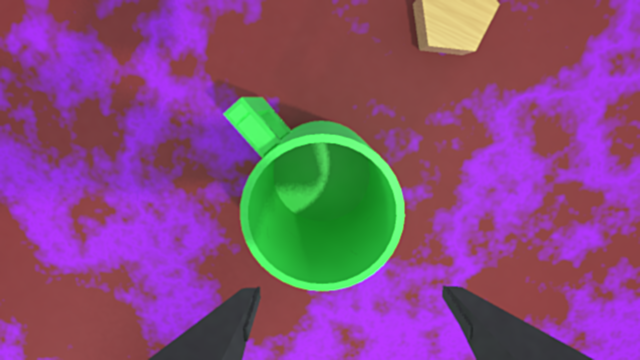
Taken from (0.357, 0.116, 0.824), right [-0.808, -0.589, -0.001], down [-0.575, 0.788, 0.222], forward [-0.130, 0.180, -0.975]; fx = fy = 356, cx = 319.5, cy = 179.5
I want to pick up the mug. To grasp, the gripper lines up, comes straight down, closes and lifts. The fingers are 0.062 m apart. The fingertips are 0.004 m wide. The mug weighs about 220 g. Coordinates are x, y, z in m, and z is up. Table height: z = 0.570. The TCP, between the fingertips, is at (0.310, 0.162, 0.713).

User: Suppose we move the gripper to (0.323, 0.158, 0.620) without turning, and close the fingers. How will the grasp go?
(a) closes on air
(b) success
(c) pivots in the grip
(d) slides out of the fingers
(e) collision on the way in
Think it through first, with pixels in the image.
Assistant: Open fingertips: (271, 192) and (376, 191)
Their height above the table: 0.050 m
Way in: a finger hits the mug at (395, 212).
Answer: e

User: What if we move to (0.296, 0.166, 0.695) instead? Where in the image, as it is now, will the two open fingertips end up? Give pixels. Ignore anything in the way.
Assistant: (293, 295) and (448, 294)

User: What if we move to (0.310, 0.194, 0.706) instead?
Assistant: (217, 346) and (380, 345)

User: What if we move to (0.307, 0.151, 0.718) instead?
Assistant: (285, 282) and (476, 280)

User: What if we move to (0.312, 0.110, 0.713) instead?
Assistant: (347, 171) and (544, 169)

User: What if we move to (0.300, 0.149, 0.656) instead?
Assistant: (310, 224) and (435, 223)

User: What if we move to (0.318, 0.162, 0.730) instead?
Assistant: (229, 307) and (439, 305)

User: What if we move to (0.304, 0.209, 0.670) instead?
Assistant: (231, 323) and (359, 323)
